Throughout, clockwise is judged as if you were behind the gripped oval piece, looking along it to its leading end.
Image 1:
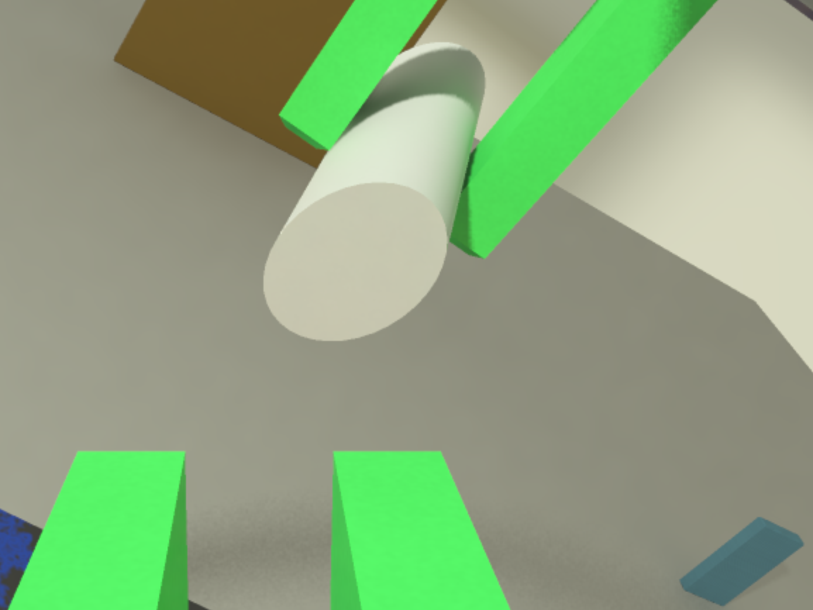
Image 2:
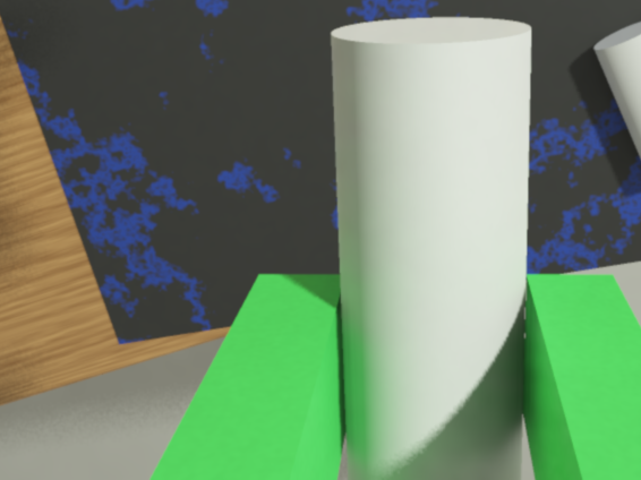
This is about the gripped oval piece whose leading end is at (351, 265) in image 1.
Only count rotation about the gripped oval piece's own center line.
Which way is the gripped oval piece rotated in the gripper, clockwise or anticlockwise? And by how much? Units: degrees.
Anticlockwise, 12°
